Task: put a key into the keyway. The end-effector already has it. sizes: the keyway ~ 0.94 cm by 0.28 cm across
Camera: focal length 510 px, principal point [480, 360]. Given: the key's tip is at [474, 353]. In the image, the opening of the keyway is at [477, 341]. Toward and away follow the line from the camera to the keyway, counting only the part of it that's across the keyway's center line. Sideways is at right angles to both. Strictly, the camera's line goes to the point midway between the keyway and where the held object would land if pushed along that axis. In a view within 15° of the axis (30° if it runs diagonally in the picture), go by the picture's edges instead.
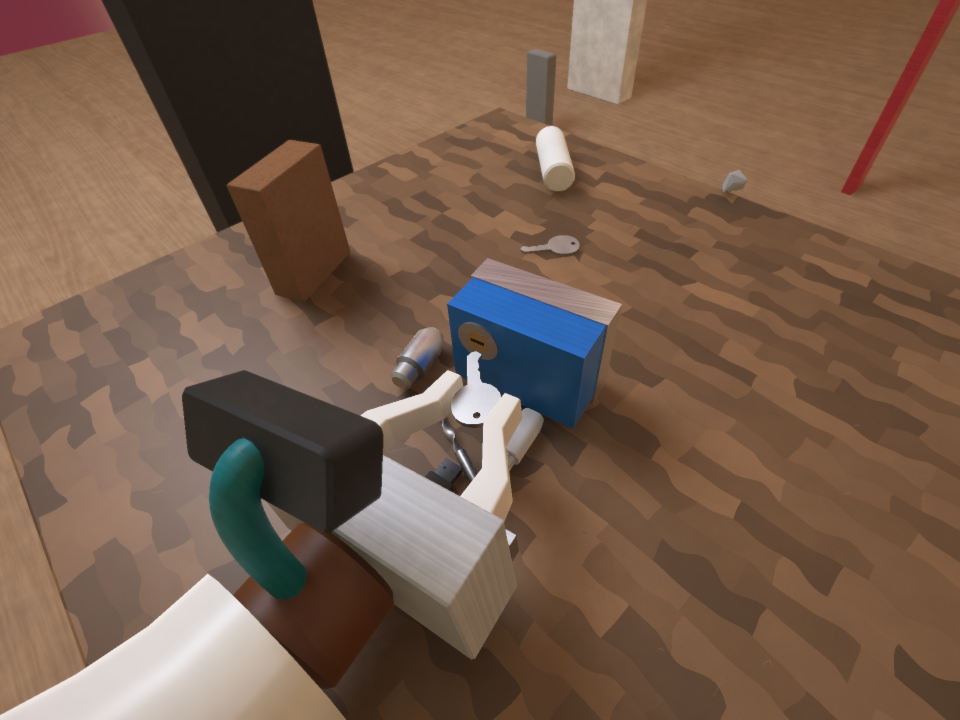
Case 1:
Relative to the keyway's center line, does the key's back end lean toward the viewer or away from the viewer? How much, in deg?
toward, 18 degrees

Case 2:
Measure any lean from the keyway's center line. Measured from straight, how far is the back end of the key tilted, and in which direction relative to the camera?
18°, toward the camera

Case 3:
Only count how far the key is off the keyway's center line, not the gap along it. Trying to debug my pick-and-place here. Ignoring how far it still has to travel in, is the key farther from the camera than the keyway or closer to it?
Closer

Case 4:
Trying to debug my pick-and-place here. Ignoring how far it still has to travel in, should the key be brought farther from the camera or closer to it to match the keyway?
Farther

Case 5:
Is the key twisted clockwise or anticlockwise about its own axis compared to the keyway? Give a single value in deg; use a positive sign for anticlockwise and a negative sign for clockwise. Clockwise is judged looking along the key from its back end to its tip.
6

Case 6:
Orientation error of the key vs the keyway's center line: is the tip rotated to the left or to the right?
left

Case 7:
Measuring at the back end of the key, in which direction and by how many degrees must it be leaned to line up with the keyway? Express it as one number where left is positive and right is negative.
+30°

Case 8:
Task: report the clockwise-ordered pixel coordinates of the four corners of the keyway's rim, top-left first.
[470, 337], [484, 343], [484, 346], [470, 340]

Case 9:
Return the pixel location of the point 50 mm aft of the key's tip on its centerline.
[477, 424]

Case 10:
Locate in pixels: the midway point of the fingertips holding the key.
[483, 394]

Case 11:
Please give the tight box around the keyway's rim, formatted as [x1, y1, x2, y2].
[470, 337, 484, 346]

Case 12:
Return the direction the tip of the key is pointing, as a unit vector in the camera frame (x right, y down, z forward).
[-0.04, -0.74, 0.67]

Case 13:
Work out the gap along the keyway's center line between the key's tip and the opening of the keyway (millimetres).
9.4 mm

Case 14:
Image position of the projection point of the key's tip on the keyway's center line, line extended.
[468, 352]

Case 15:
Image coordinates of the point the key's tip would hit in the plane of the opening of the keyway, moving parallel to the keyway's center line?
[483, 342]

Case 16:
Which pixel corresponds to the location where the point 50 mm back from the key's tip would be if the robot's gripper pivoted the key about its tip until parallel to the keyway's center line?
[422, 413]
